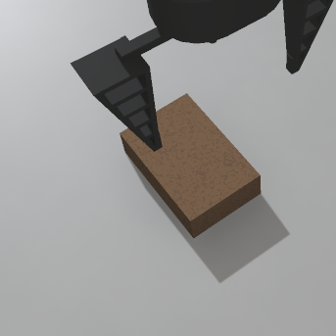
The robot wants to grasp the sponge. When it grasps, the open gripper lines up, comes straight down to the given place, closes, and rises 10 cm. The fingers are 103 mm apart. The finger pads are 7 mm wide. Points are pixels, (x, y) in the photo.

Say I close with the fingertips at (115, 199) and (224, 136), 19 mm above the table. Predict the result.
It's held firmly, and lifts cleanly.
